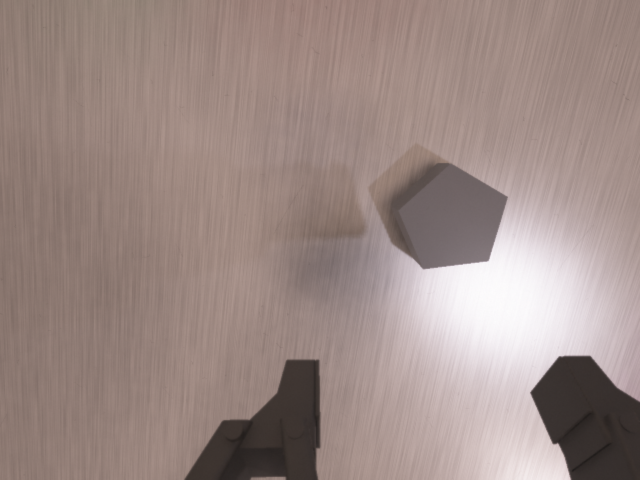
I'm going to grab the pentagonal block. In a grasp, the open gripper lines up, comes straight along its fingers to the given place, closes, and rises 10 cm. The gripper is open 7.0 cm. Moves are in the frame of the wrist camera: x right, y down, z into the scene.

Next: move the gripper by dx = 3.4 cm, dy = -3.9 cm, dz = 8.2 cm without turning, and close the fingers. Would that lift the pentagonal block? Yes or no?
Yes

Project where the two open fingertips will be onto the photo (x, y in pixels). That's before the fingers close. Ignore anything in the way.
(384, 247) and (515, 246)

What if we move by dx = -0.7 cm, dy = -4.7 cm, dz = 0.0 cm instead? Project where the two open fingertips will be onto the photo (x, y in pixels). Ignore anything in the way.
(296, 227) and (519, 224)

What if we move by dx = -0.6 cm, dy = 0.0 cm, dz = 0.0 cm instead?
(300, 378) and (523, 375)

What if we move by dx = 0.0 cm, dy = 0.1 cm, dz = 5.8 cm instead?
(319, 335) and (469, 333)

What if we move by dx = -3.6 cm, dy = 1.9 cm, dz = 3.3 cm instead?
(229, 395) and (404, 392)
